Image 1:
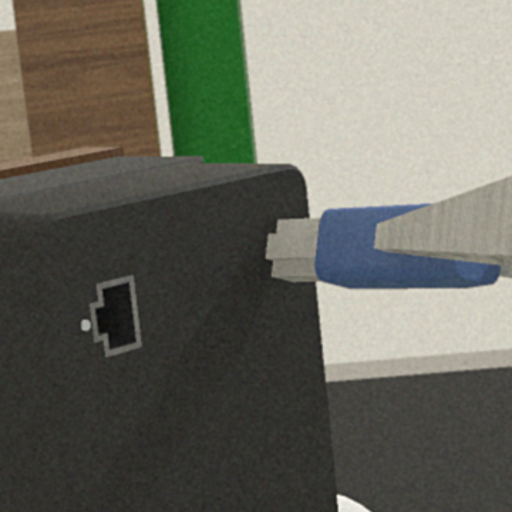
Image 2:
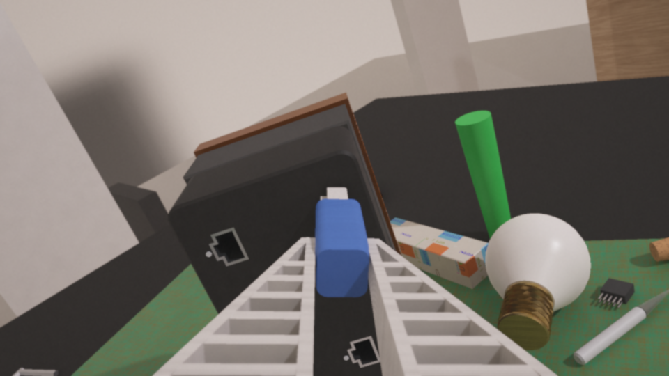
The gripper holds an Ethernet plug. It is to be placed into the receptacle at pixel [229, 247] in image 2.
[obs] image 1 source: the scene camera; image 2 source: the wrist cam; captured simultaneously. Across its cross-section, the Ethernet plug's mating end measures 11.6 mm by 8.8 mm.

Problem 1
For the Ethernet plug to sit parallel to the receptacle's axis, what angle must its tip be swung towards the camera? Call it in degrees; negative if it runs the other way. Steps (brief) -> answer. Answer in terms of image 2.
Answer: Tip at (336, 203)
50 mm back along its center line: (342, 273)
If it were straight, that would be at (342, 283)
The difference has a component of 10.3 px nearer to the camera
At about 3.36 px/mm, that's 10.3 / 3.36 = 3.1 mm
Its tail end leans asin(3.1 / 50) = 4° that way, so its tip points further from the camera
Final answer: +4
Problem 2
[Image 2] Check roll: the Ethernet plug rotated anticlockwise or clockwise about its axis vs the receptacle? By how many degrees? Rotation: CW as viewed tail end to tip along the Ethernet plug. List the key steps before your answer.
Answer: Across its tip, its midline runs from (323, 202) to (348, 203)
Matched to the receptacle, that would run from (324, 207) to (348, 199)
So it's rolled about 21° clockwise
Final answer: 21° clockwise
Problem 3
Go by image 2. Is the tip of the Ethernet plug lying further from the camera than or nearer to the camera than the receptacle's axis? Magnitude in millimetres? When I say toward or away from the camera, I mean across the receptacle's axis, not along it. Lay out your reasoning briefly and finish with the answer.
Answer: Image 2: tip at (336, 203), receptacle at (229, 247)
Image 1: tip at (285, 251), receptacle at (119, 315)
Let g be the gap along the axis, d the offset away from image 2's camera, and s the offset to the right in image 2
s ≈ 35.1 mm
In image 2 it looks -25.3 mm out along the axis: 0.52 g + 0.84 d - 0.16 s = -25.3
In image 1 it looks 32.3 mm out along the axis: 0.64 g - 0.18 d + 0.74 s = 32.3
Solving: g = 2.8 mm, d = -25.2 mm
Final answer: 25.2 mm nearer
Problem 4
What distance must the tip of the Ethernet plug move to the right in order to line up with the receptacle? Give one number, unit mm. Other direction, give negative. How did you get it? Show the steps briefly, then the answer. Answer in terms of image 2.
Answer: Tip at (336, 203), receptacle at (229, 247)
Gap along the axis ≈ 2.6 mm
Pushed straight in, it lands at (336, 200)
Its miss has a component of 97.4 px to the right
Scale that way ≈ 2.77 px/mm
Offset = 97.4 / 2.77 = 35.2 mm
Final answer: -35.2
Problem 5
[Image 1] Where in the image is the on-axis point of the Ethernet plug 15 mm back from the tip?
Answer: (339, 249)
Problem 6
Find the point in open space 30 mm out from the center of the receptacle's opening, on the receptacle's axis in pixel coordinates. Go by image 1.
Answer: (227, 326)
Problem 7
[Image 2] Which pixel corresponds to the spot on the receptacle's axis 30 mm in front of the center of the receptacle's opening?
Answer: (213, 294)
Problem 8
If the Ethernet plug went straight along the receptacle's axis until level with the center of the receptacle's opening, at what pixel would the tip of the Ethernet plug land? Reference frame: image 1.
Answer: (276, 250)
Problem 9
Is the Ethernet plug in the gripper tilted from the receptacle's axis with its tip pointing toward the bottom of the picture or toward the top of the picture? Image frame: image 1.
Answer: Down
